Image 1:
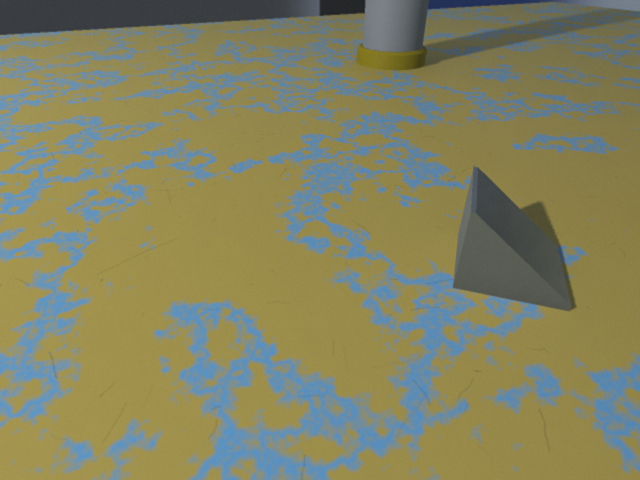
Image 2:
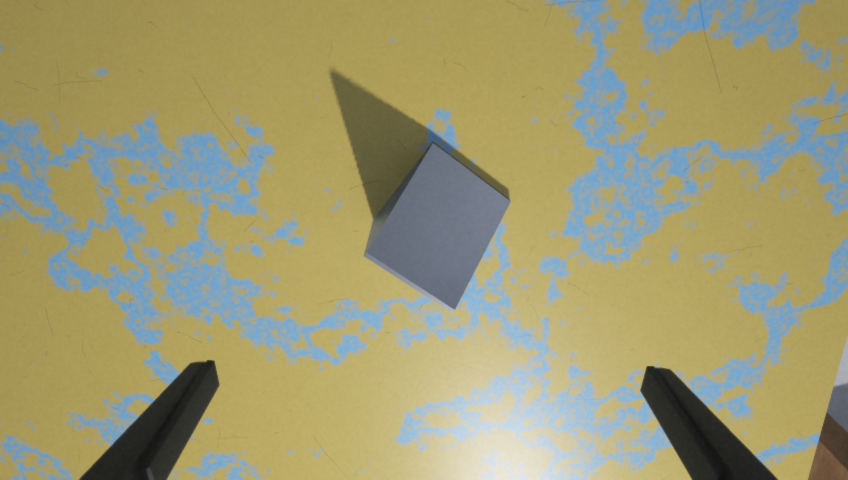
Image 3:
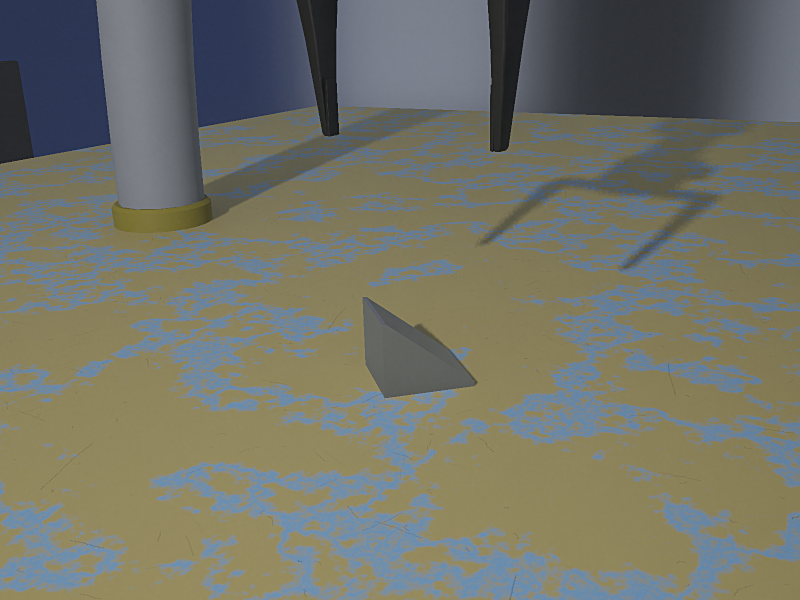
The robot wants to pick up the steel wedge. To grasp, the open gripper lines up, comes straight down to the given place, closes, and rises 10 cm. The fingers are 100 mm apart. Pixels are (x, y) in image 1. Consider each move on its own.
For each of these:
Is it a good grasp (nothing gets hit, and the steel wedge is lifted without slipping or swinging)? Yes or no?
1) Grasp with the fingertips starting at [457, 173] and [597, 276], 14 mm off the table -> No
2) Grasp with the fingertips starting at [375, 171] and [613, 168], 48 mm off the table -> No
